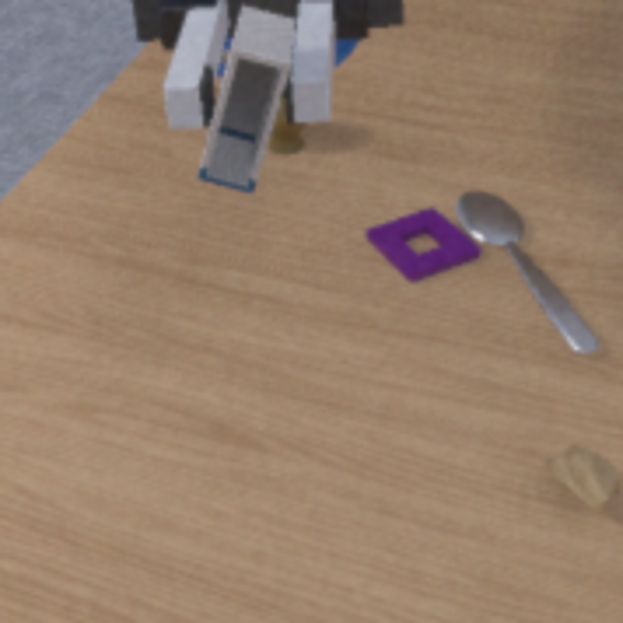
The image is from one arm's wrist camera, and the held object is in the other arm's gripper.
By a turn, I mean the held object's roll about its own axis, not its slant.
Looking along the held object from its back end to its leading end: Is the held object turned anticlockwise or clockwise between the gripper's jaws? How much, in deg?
20 degrees anticlockwise
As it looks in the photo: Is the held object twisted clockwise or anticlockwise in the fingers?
Clockwise
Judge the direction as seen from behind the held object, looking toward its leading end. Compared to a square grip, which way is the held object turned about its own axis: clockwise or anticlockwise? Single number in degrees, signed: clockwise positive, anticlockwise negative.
-20
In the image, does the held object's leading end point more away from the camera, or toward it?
Toward
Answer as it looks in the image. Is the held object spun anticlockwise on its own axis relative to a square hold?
No
